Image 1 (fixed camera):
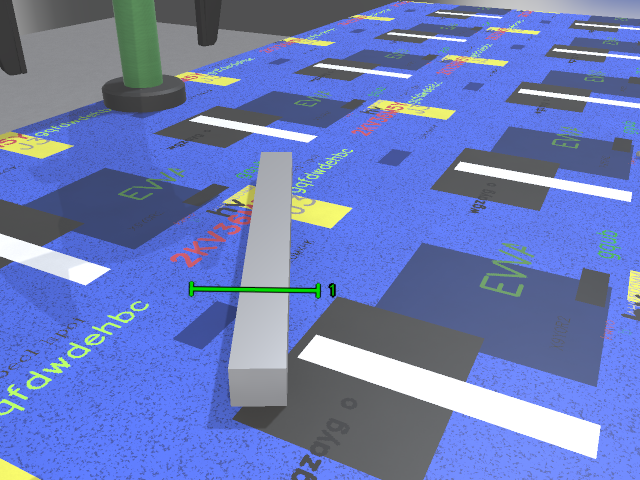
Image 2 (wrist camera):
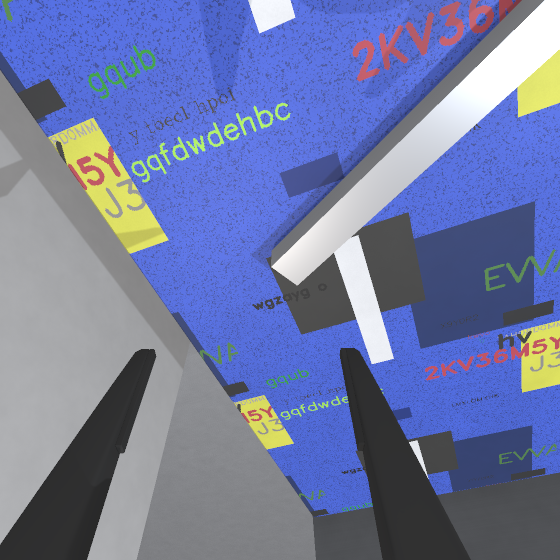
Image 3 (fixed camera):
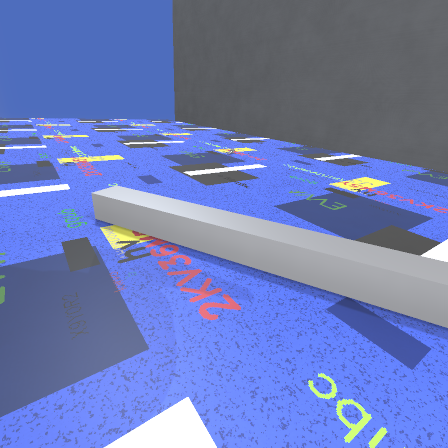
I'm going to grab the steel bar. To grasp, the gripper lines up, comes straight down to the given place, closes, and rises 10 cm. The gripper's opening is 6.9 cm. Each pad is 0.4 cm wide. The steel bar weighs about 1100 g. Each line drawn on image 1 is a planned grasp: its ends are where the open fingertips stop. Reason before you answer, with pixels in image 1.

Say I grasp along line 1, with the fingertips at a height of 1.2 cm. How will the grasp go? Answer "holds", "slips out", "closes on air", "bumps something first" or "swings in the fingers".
Open fingertips: [191, 288] and [318, 290]
Way in: clear.
The fingers overlap it by 0.9 cm from their tips.
Width at the pads: 2.4 cm
Once gripped, the pads press on it head-on.
Weight: about 1100 g
Center of mass: [270, 242], 5.5 cm horizontally from the middle of where it's gripped
That's more twist than the pads can resist.
Answer: swings in the fingers
